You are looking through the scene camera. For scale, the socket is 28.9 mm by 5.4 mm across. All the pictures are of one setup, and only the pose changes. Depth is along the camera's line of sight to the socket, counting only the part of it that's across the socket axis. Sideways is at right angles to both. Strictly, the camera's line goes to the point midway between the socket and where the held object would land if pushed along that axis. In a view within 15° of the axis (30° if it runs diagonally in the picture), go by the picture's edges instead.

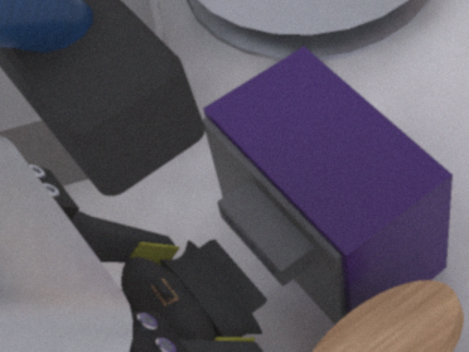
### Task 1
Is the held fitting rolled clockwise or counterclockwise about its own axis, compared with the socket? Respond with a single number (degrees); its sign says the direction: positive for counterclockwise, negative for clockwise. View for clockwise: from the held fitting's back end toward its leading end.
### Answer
1
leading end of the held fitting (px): [241, 272]
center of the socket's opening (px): [248, 243]
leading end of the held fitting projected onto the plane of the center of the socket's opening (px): [258, 260]

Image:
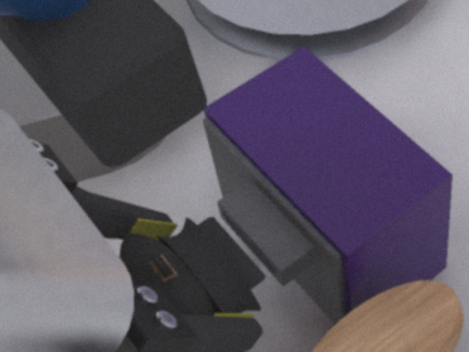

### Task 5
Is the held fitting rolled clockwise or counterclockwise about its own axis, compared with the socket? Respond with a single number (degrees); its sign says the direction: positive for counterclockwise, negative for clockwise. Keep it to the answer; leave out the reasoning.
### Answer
0
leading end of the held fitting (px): [240, 249]
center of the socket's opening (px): [248, 243]
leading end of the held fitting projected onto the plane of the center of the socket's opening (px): [248, 243]

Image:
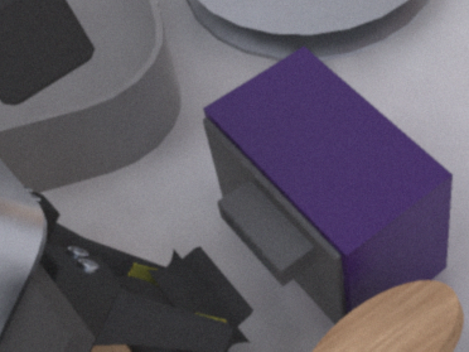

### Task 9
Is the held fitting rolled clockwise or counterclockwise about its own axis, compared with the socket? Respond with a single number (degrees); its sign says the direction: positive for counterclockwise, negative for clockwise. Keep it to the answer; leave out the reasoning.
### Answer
-7
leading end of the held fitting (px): [228, 279]
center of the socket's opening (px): [248, 243]
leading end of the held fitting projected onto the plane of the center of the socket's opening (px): [251, 262]

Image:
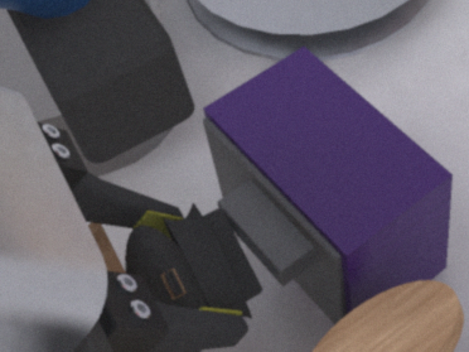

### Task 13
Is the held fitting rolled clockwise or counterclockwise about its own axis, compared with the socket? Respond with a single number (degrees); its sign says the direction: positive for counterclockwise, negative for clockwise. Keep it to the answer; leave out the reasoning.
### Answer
-30
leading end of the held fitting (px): [241, 249]
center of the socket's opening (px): [248, 243]
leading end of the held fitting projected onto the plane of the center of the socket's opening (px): [245, 246]

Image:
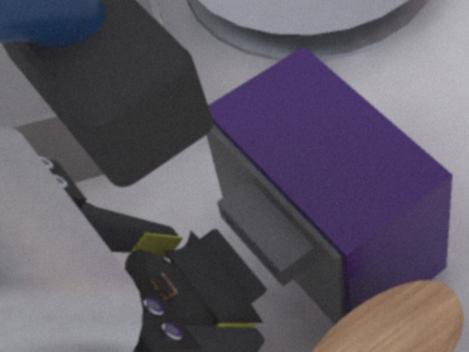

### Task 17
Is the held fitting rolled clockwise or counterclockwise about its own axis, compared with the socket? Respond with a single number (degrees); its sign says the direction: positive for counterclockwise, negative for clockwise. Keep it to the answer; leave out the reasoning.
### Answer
0
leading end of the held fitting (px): [243, 261]
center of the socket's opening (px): [248, 243]
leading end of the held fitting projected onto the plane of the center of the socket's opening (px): [251, 255]

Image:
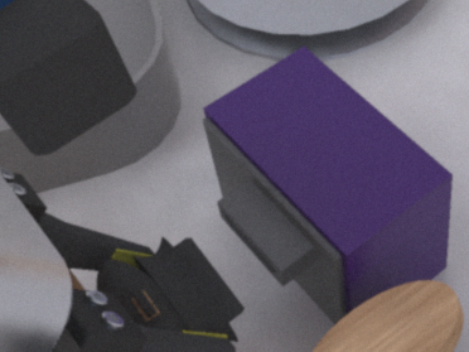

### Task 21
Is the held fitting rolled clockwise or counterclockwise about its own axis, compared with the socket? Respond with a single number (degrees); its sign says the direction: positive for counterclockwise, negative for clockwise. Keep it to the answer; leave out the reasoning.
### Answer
-14
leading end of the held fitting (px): [217, 274]
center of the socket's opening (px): [248, 243]
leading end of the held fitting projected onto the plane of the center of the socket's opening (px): [250, 251]

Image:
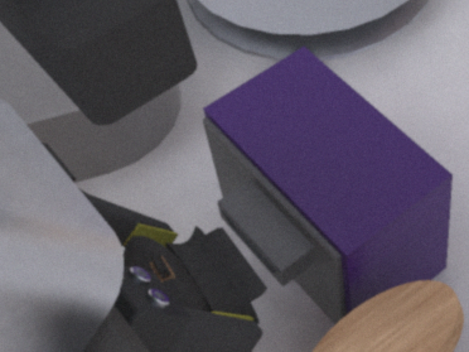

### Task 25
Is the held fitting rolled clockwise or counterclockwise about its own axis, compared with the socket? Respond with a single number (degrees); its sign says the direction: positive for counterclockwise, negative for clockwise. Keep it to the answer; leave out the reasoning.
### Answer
6
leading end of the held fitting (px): [245, 261]
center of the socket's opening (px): [248, 243]
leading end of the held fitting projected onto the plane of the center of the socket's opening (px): [258, 252]

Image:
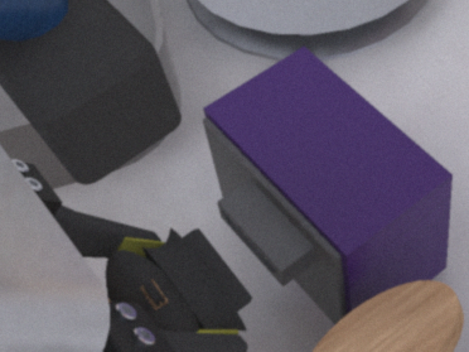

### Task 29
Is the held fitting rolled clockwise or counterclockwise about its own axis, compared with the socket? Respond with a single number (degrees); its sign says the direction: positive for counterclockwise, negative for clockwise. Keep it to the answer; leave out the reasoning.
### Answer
-12
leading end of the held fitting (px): [225, 265]
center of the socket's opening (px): [248, 243]
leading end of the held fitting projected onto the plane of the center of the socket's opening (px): [249, 248]
